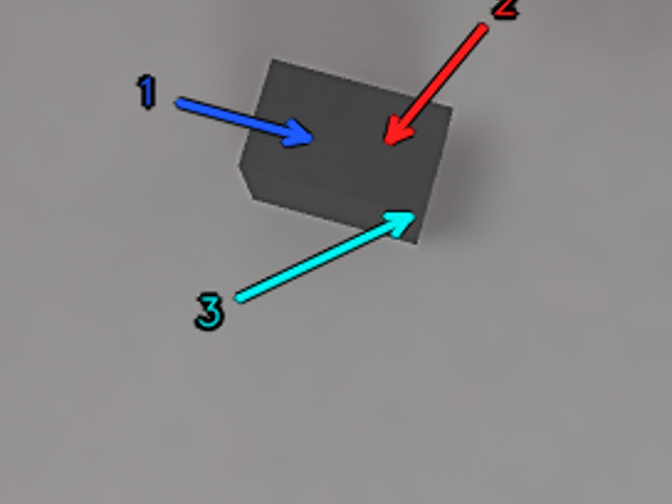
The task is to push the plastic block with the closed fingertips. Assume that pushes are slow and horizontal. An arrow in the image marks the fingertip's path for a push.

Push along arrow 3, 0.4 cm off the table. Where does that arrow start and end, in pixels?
From [239, 298] to [409, 216]

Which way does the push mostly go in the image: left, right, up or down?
right

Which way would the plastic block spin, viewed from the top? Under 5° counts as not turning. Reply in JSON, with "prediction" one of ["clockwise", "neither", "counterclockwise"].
{"prediction": "counterclockwise"}
